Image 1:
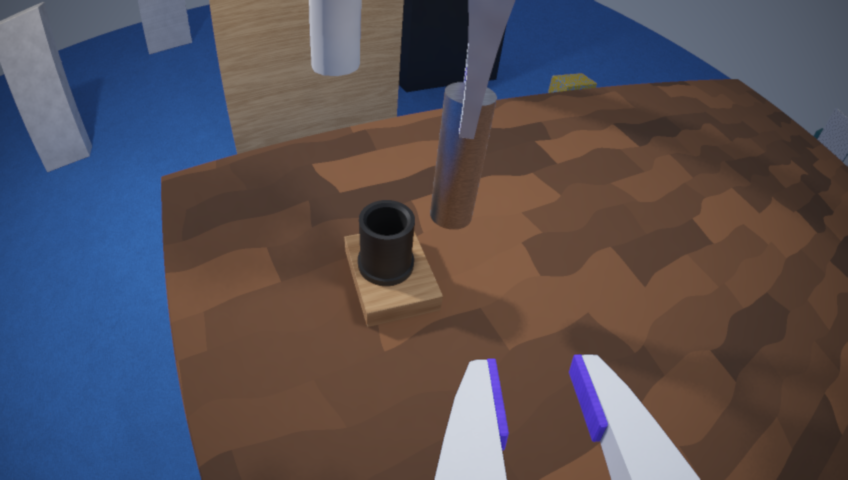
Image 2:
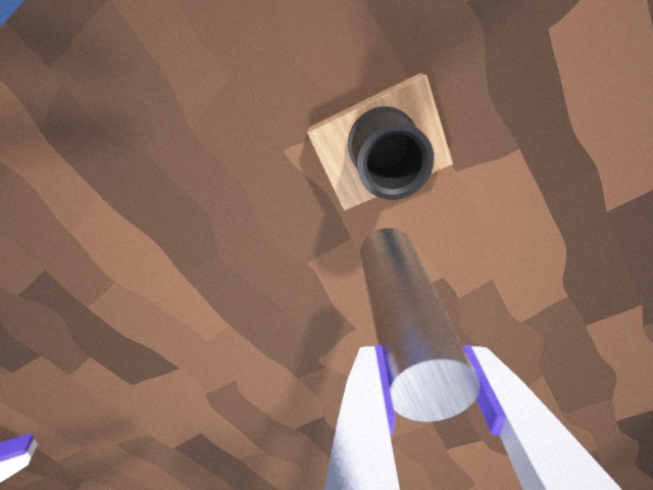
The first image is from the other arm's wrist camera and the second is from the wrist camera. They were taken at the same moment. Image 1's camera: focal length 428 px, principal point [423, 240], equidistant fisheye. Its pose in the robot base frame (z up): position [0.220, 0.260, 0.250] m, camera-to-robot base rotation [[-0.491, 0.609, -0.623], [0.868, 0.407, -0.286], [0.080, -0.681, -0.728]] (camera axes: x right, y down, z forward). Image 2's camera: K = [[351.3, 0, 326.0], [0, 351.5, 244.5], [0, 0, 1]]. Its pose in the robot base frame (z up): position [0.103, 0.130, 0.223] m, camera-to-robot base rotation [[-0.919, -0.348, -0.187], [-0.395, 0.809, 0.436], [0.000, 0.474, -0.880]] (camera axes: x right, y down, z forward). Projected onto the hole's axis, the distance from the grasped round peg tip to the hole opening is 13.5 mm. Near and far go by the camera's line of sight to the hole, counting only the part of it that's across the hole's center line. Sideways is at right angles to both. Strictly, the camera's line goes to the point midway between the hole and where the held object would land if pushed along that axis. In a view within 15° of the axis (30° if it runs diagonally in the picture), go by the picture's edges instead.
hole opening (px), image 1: [386, 218]
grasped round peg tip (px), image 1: [451, 214]
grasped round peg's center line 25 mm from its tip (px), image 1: [456, 181]
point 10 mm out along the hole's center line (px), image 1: [387, 207]
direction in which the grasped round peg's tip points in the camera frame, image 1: [-0.08, 0.69, 0.72]
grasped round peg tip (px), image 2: [386, 251]
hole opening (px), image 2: [395, 163]
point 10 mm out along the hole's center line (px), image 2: [399, 170]
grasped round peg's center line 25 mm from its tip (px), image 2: [396, 281]
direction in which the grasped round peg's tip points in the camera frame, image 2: [-0.02, -0.47, 0.88]
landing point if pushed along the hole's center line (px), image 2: [382, 238]
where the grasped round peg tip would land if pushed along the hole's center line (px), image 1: [448, 230]
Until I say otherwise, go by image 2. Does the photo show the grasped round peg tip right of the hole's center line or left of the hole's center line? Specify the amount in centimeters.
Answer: 1.96 cm left
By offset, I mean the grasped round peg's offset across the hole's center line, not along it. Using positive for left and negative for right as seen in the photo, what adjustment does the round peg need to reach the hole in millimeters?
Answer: -19.6 mm
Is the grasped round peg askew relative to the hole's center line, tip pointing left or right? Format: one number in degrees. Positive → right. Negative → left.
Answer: -0.9
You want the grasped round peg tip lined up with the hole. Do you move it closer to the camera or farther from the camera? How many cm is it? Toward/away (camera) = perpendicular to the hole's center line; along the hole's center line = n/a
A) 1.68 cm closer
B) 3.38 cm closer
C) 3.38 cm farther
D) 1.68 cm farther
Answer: B
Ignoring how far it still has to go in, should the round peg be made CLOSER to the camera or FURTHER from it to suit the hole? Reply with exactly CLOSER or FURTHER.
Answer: CLOSER
